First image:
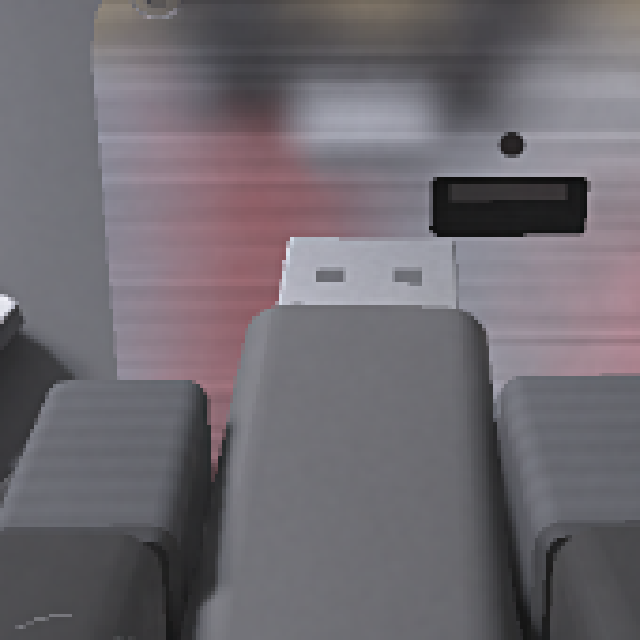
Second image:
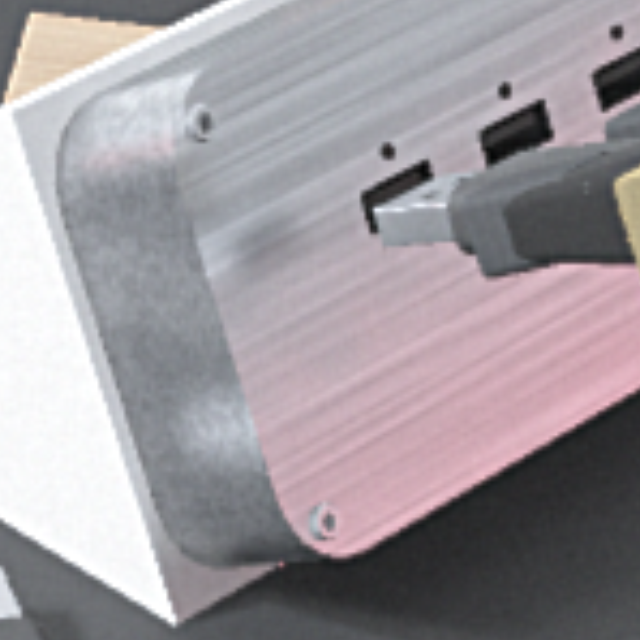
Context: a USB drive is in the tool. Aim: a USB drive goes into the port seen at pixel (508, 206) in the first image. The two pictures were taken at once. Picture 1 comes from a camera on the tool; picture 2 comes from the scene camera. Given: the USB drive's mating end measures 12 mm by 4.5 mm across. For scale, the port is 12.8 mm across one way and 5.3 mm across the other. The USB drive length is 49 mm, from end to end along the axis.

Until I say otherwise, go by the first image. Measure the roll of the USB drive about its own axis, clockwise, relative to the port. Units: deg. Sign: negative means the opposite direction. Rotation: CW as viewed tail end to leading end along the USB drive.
0
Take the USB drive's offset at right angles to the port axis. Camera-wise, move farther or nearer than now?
Farther
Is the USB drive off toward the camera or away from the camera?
toward the camera
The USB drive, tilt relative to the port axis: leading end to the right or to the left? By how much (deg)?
Right, 3 degrees
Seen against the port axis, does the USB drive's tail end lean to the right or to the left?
Left
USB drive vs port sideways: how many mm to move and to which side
11.1 mm, right
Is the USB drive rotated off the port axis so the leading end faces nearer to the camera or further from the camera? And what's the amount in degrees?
Nearer, 4 degrees
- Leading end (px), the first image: (371, 264)
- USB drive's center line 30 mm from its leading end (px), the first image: (355, 546)
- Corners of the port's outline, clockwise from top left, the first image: (431, 176), (589, 176), (585, 236), (429, 236)
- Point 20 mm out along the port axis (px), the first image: (542, 321)
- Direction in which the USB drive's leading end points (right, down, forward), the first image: [0.04, -0.42, 0.91]
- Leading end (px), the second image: (412, 211)
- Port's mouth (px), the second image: (399, 196)
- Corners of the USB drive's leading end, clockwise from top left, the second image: (372, 210), (443, 173), (452, 212), (381, 248)
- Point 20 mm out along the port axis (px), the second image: (533, 168)
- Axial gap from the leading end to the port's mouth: 11.6 mm
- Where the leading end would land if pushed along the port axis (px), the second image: (336, 226)
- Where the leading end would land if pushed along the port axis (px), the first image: (370, 203)
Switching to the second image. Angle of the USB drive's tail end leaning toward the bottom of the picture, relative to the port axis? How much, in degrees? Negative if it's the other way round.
4
